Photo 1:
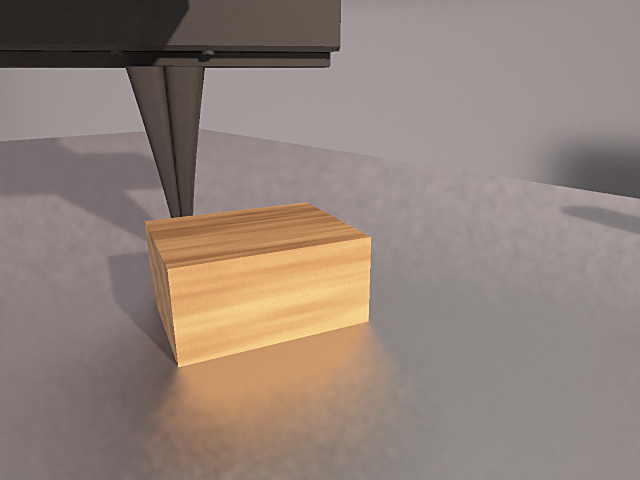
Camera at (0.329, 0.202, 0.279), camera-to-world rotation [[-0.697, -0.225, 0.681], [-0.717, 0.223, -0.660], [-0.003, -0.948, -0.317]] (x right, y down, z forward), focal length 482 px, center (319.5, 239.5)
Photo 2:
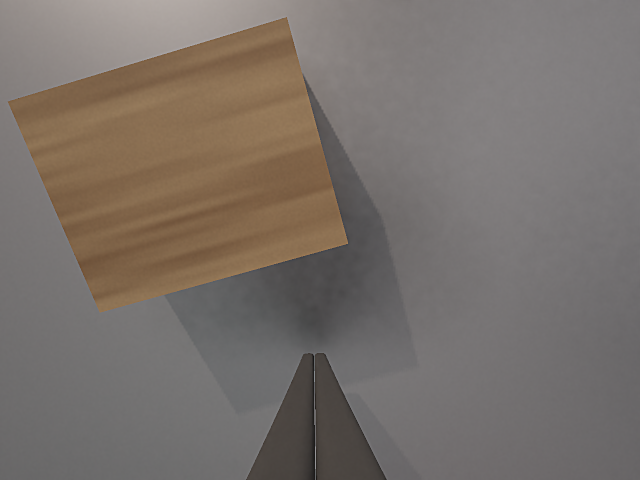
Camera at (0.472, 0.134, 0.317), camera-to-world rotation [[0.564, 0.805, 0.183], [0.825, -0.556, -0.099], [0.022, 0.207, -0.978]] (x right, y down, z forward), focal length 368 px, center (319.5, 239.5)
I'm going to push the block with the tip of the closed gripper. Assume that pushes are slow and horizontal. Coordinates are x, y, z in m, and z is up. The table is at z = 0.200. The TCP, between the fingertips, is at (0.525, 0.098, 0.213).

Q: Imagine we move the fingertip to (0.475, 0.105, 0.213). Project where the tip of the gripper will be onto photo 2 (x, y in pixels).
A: (233, 228)

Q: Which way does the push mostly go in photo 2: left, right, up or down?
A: up

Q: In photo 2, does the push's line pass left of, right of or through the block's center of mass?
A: Through it

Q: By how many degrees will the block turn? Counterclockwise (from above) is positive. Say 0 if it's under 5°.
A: 0
